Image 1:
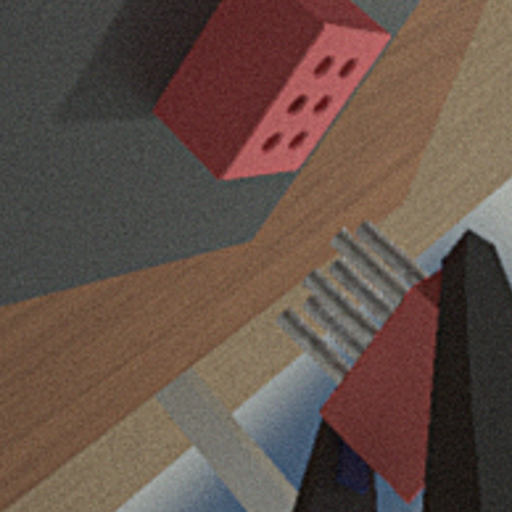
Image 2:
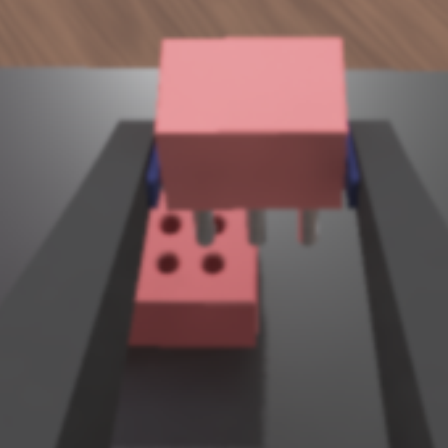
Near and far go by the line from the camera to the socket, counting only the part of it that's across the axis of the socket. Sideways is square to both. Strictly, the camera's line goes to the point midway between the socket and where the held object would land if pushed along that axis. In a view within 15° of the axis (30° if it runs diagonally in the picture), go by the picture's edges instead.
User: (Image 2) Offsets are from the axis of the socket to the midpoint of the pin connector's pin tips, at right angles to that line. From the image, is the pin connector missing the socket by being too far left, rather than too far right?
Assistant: No
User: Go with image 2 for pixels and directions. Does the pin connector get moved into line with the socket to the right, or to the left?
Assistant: left
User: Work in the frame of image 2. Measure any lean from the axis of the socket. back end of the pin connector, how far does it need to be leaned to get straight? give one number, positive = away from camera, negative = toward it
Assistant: -3°
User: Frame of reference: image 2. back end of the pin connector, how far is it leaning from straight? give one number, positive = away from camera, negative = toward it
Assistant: +3°
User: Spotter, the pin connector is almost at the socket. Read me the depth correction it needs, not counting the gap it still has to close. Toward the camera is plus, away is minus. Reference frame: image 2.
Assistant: -8.9 mm
